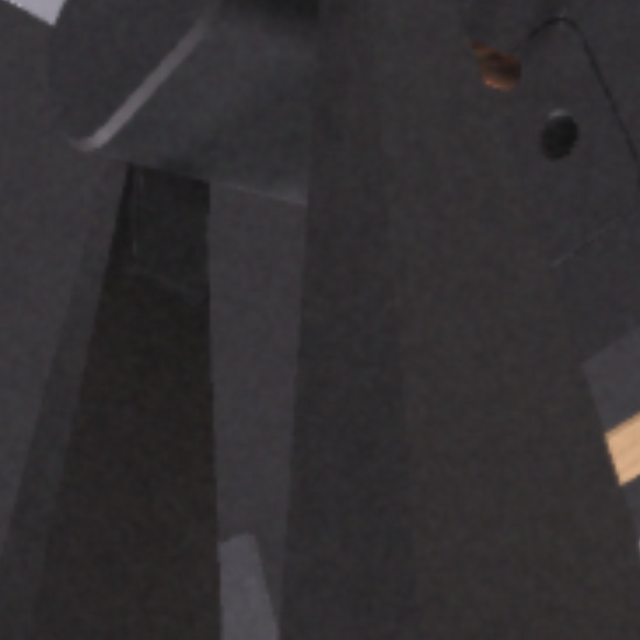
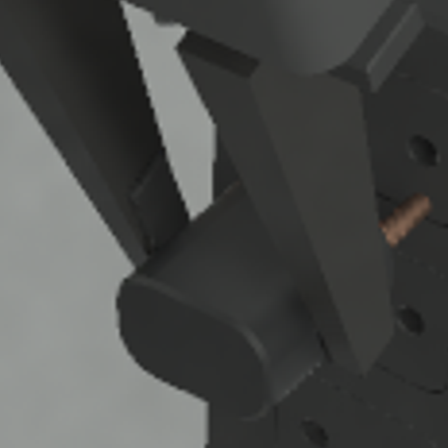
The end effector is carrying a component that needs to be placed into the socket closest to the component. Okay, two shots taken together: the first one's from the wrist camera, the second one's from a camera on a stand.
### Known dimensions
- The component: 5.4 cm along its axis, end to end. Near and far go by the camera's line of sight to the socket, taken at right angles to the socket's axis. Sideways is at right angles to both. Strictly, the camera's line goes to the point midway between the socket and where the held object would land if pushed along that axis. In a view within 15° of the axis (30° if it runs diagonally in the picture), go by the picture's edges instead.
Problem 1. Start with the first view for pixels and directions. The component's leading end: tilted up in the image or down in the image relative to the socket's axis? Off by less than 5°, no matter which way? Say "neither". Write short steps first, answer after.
Leading end at (461, 119)
50 mm back along its center line: (151, 19)
If it were straight, that would be at (151, 19)
The difference has a component of 0.0 px up in the image
At about 9.33 px/mm, that's 0.0 / 9.33 = 0.0 mm
Its rear end leans asin(0.0 / 50) = 0° that way
Final answer: neither
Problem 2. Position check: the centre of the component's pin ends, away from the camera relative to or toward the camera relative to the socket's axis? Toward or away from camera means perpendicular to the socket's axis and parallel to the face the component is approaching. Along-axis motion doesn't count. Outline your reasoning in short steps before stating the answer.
The first view: leading end at (461, 119), socket at (504, 177)
The second view: leading end at (376, 182), socket at (376, 128)
Let g be the gap along the axis, d the offset away from the first view's camera, and s the offset downward in the first view
s ≈ -5.4 mm
In the first view it looks 7.5 mm out along the axis: 0.66 g + 0.75 d + 0.02 s = 7.5
In the second view it looks 6.9 mm across the axis (down is positive): 0.97 d + 0.25 s = 6.9
Solving: g = 1.9 mm, d = 8.5 mm
Final answer: Away
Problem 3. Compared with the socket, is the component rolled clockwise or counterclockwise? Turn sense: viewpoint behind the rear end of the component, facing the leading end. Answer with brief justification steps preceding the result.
Across its leading end, its midline runs from (403, 172) to (522, 64)
Matched to the socket, that would run from (402, 168) to (523, 67)
So it's rolled about 3° counterclockwise
Final answer: Counterclockwise
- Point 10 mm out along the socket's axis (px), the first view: (452, 162)
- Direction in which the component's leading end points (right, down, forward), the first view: [0.75, 0.25, 0.61]
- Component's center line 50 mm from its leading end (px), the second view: (203, 339)
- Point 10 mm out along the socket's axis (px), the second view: (342, 158)
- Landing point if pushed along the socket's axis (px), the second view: (382, 176)
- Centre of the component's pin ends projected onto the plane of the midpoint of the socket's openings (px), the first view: (470, 122)
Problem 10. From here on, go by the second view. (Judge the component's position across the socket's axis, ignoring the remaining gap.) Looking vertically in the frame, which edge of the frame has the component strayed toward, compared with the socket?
The bottom edge
